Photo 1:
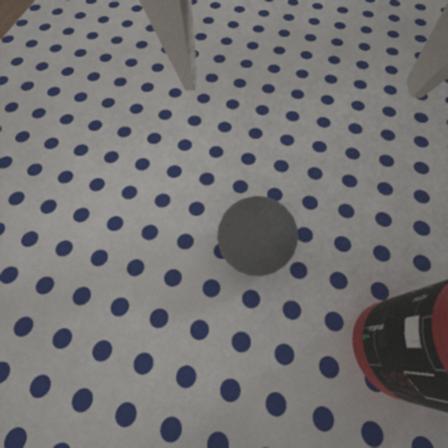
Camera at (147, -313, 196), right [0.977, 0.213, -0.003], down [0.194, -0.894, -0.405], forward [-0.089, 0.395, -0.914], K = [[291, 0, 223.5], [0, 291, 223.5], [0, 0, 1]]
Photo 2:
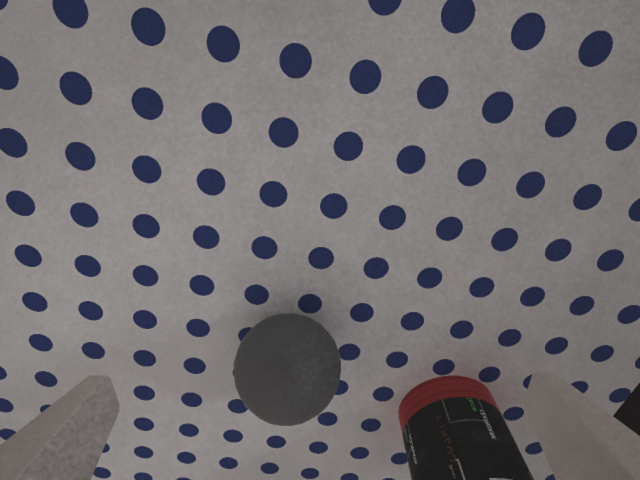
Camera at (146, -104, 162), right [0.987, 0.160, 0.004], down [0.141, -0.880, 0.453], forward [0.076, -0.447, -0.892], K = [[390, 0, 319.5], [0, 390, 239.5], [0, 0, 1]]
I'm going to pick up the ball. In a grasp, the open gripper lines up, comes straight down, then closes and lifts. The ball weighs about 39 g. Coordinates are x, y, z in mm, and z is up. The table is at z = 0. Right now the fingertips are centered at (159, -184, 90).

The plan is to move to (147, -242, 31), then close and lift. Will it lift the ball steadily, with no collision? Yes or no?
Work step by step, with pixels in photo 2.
Open fingertips: (158, 376) and (391, 374)
Their height above the table: 31 mm
Way in: clear.
The fingers overlap it by 19 mm from their tips.
Width at the pads: 47 mm
Once gripped, the pads press on it about 10° from head-on.
Weight: about 39 g
Center of mass: (287, 366), 1 mm horizontally from the middle of where it's gripped
The pads can hold that.
Answer: Yes
